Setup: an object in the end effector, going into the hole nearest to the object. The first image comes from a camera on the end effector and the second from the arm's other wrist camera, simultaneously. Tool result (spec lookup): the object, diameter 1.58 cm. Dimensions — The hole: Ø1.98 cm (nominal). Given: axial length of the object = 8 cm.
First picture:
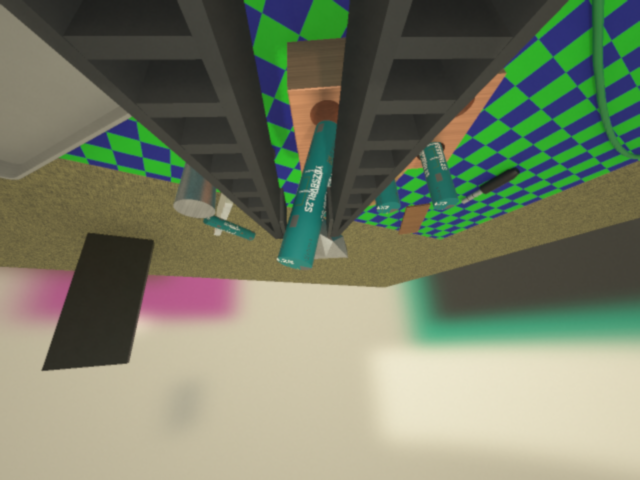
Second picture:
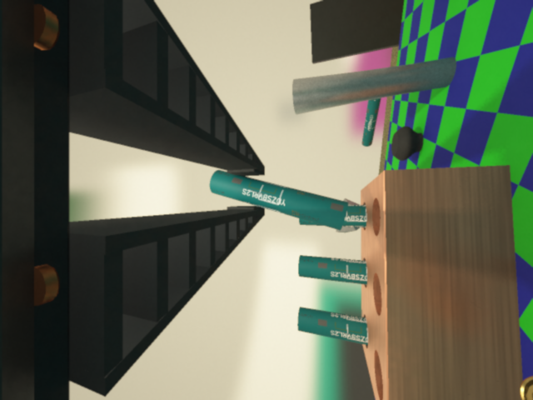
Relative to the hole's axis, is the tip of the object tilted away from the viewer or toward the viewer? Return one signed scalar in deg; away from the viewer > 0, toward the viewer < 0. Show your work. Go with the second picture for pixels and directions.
If it were straight, the object would be seen about 87° from end-on
It's seen about 85° from end-on
Its back end leans 87 - 85 = 2° toward the viewer, so its tip points away from the viewer
Final answer: 2

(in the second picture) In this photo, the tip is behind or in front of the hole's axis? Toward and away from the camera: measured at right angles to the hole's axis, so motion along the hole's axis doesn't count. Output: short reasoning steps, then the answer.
The second picture: tip at (344, 216), hole at (375, 216)
The first picture: tip at (328, 132), hole at (326, 114)
Let g be the gap along the axis, d the offset away from the second picture's camera, and s the offset downward in the second picture
s ≈ 0.2 mm
In the second picture it looks 15.0 mm out along the axis: 0.98 g + 0.18 d = 15.0
In the first picture it looks 8.9 mm out along the axis: 0.65 g + 0.76 d + 0.05 s = 8.9
Solving: g = 15.6 mm, d = -1.7 mm
Final answer: In front

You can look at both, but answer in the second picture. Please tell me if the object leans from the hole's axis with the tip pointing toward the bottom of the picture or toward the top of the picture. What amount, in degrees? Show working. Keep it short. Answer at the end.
Tip at (344, 216)
50 mm back along its center line: (259, 193)
If it were straight, that would be at (257, 214)
The difference has a component of 20.9 px toward the top of the picture
At about 1.63 px/mm, that's 20.9 / 1.63 = 12.8 mm
Its back end leans asin(12.8 / 50) = 15° that way, so its tip points toward the bottom of the picture
Final answer: Down, 15 degrees

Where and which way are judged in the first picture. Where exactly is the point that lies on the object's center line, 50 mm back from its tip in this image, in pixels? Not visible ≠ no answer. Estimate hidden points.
(309, 206)

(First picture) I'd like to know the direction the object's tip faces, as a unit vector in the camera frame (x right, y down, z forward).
[0.20, -0.90, 0.39]

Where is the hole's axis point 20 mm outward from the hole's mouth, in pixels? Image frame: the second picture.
(335, 215)

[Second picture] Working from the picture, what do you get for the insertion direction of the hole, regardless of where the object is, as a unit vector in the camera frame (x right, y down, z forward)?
[0.95, 0.00, -0.31]

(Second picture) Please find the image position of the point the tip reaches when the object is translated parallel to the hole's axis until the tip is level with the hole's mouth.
(376, 217)

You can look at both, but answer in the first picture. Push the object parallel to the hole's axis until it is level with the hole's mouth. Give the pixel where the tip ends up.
(326, 112)

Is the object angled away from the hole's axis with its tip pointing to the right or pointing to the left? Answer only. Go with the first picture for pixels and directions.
Right

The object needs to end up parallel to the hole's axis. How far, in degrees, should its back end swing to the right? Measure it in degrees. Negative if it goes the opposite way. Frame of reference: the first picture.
15
